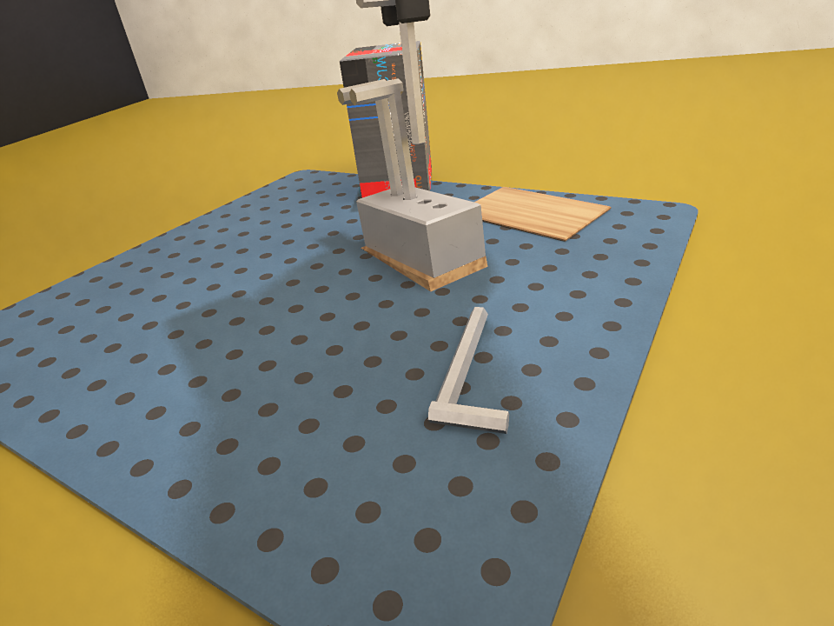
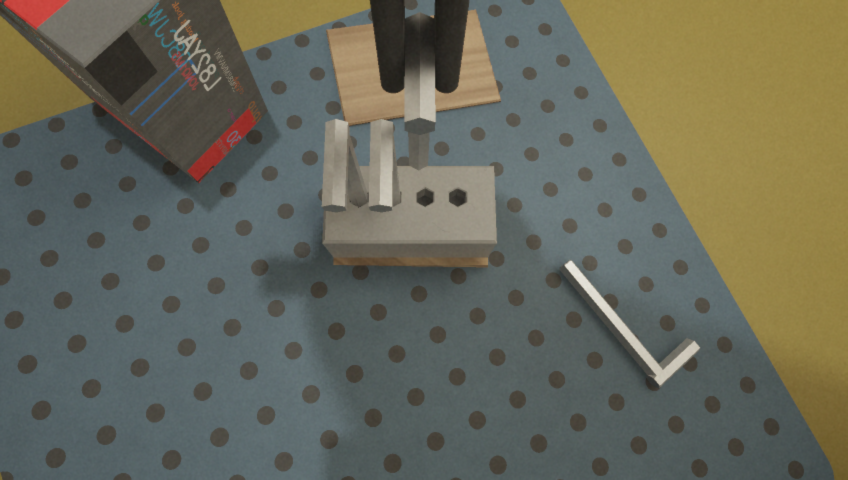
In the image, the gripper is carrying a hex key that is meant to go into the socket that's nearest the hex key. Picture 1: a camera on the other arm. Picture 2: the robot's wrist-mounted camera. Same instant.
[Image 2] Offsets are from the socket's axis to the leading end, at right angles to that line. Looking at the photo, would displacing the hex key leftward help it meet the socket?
No

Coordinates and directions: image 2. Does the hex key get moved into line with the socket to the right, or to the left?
right

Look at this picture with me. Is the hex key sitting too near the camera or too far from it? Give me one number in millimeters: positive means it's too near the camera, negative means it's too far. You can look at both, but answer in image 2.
-2.8 mm

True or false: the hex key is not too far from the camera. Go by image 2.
False

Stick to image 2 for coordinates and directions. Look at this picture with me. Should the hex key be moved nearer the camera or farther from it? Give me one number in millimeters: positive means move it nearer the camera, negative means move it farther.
+2.8 mm

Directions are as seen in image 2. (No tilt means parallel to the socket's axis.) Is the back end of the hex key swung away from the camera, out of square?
Yes
